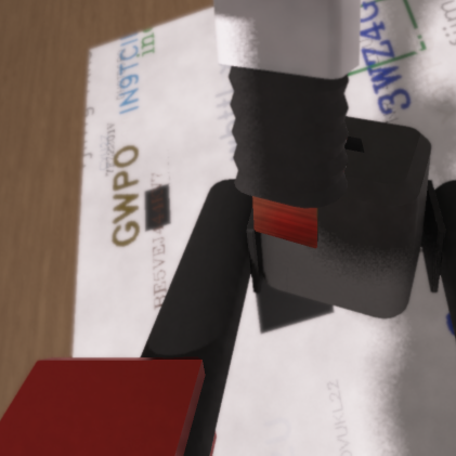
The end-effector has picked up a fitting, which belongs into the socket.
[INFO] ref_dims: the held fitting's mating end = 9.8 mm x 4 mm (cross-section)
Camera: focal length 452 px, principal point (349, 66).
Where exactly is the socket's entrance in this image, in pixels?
(340, 141)
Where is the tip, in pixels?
(292, 231)
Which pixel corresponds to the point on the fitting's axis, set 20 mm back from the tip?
(289, 96)
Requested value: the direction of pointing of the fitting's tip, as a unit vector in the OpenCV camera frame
[-0.02, 0.96, 0.27]
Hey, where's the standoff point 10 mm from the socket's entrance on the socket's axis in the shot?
(341, 94)
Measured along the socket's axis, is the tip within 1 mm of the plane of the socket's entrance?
yes
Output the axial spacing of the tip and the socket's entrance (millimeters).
0.5
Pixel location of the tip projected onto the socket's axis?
(341, 139)
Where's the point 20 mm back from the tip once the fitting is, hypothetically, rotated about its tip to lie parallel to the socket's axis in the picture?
(288, 103)
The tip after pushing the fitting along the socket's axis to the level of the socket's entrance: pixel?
(292, 234)
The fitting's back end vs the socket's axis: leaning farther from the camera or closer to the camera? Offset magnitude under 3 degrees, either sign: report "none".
farther
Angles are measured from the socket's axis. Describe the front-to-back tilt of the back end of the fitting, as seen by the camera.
Leaning away from the camera
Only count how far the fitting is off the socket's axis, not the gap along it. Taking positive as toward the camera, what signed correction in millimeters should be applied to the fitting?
-24.4 mm
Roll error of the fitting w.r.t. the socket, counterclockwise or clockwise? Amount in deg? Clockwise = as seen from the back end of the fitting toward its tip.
5.0 degrees clockwise
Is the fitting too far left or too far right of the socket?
left
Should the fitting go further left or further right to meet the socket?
right
